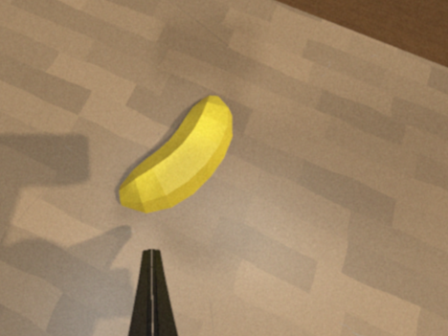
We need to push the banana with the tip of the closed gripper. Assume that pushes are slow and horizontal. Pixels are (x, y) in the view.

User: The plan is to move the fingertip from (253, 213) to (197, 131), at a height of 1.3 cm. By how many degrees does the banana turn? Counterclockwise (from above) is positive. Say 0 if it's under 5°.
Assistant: 34
